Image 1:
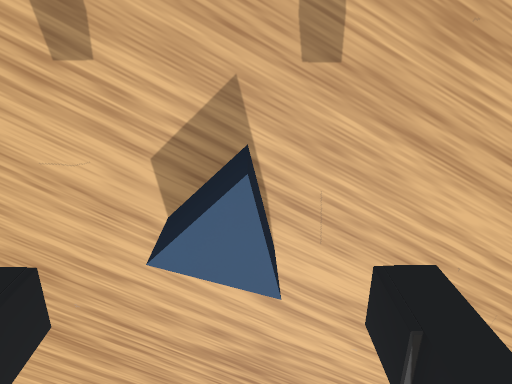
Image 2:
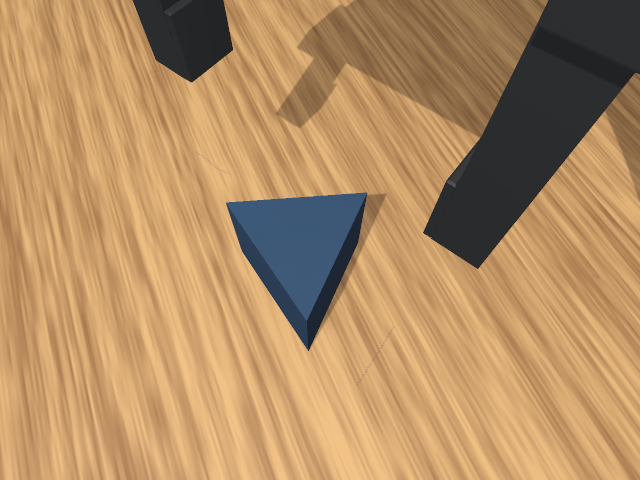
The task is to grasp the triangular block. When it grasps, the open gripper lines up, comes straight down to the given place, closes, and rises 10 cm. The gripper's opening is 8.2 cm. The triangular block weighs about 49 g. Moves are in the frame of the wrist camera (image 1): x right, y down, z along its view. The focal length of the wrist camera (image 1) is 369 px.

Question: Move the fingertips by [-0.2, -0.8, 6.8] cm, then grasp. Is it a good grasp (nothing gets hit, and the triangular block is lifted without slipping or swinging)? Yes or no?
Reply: Yes

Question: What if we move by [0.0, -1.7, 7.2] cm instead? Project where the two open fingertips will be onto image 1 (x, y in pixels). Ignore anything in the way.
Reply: [137, 214] and [319, 214]
